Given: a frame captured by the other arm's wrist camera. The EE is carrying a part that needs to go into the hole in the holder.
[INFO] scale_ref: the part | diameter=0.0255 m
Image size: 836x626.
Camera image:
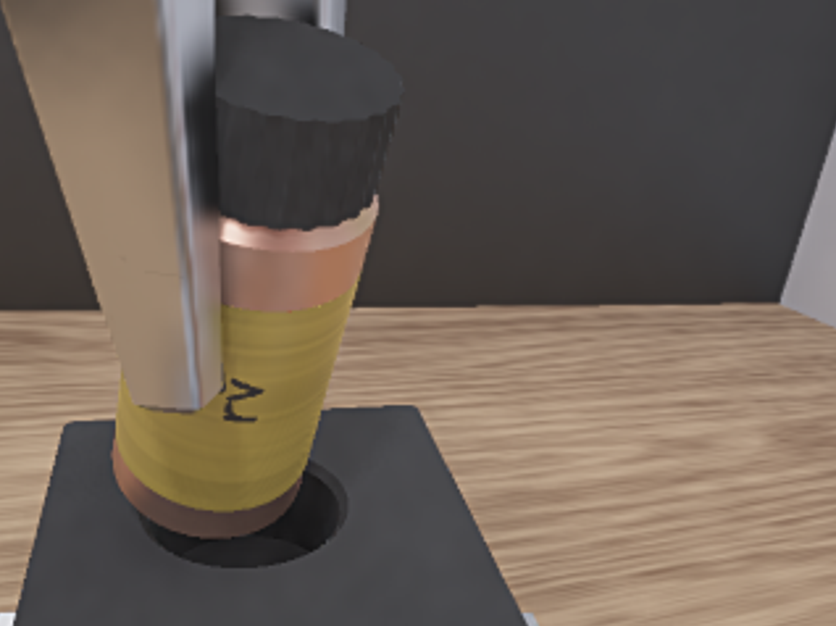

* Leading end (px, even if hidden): (206, 468)
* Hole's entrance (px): (243, 501)
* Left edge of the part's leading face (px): (126, 463)
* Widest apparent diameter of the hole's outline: 192 px
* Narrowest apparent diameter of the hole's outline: 109 px
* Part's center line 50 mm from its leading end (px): (269, 149)
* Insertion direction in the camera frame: [0.01, 0.96, 0.29]
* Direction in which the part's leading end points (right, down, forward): [-0.17, 0.82, 0.55]
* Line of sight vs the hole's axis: 57 deg
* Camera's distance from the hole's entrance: 13.5 cm
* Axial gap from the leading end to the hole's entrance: 6 mm
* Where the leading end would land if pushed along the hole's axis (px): (207, 508)
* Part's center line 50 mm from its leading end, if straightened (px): (193, 100)
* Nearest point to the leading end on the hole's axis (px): (242, 462)
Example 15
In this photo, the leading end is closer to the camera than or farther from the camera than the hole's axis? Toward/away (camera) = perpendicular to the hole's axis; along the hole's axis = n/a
Closer
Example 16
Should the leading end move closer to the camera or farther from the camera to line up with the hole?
Farther
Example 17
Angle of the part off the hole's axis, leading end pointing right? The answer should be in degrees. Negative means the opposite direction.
-9
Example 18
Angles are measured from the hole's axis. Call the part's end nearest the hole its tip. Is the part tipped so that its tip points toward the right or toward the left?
Its tip points toward the left.
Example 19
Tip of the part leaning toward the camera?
No
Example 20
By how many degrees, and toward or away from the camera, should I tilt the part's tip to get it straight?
18 degrees, toward the camera.
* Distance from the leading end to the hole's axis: 5 mm
